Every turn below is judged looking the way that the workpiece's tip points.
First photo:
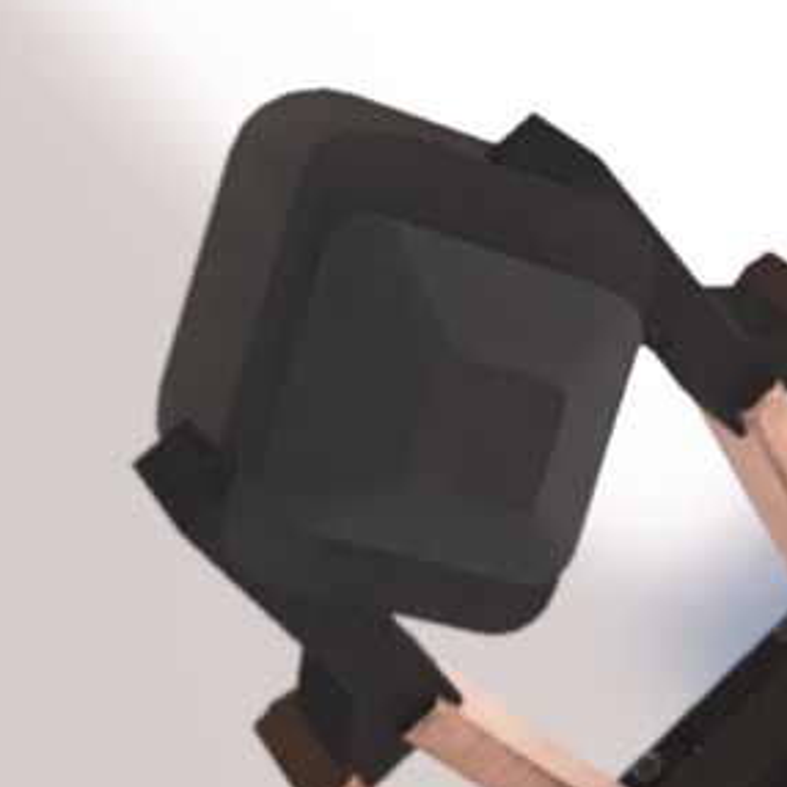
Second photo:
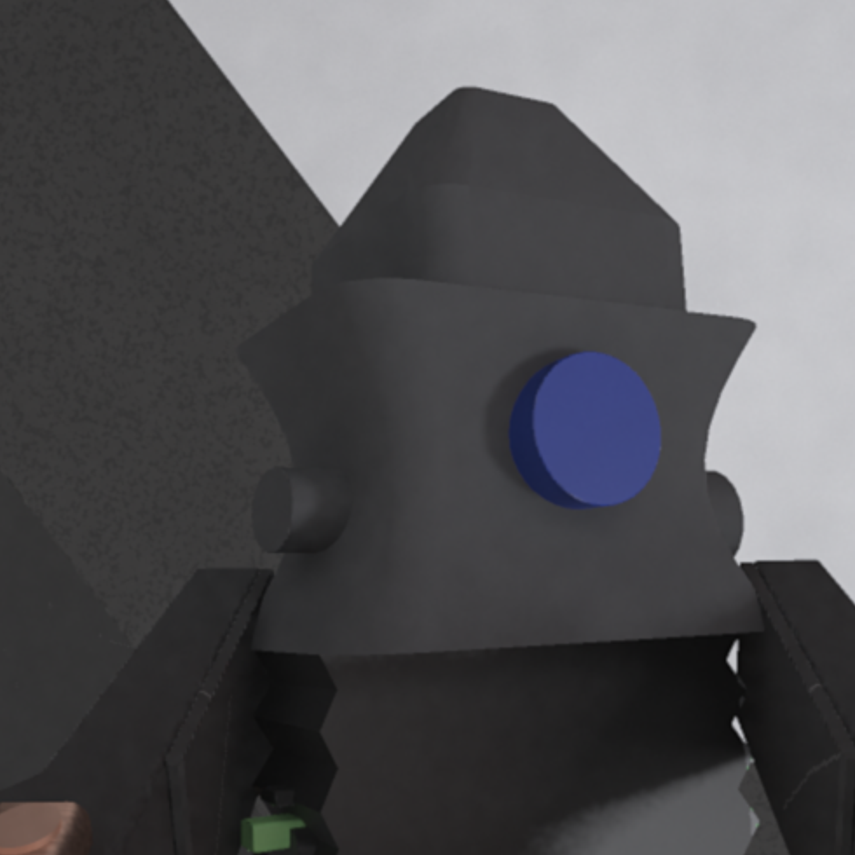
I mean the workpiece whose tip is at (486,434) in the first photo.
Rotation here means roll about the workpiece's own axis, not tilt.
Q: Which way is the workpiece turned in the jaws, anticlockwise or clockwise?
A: Clockwise
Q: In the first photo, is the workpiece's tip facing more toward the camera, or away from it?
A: Toward
